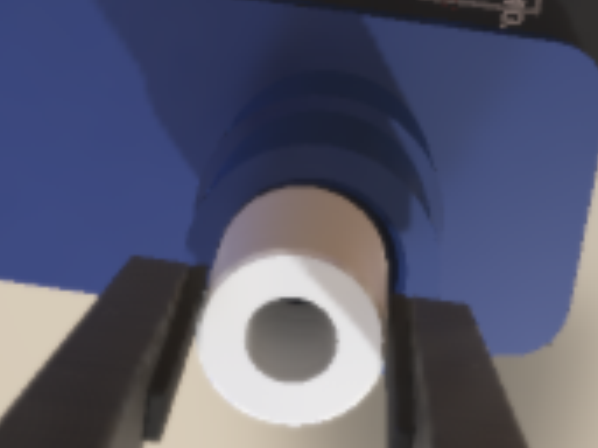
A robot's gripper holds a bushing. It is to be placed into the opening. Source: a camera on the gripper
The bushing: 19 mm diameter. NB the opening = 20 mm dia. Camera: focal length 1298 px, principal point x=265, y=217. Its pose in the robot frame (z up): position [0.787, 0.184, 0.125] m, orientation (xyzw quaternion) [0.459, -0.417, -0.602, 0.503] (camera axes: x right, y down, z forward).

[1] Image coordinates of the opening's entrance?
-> x=310, y=271
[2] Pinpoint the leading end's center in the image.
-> x=301, y=267
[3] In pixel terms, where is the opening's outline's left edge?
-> x=224, y=257
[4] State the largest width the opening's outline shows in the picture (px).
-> 175
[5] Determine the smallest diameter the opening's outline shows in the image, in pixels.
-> 168
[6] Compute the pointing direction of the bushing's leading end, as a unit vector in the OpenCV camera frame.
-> [0.08, -0.32, 0.94]
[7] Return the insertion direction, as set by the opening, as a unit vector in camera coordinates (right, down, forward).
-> [0.07, -0.22, 0.97]
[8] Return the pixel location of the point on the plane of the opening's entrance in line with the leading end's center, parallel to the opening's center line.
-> x=302, y=264
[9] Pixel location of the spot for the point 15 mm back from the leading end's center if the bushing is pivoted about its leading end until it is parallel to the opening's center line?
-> x=294, y=305
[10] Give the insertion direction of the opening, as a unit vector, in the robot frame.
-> [-1.00, 0.00, 0.00]
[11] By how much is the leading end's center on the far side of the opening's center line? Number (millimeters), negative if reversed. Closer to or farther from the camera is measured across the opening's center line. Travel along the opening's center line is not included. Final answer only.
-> -0.7
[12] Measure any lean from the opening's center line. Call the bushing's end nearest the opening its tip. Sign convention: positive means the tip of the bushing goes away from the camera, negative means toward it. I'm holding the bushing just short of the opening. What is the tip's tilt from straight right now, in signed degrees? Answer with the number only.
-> -6
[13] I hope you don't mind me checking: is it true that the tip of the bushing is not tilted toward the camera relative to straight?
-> No
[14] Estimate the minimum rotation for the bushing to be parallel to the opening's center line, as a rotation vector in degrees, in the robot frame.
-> [0, 6, 0]
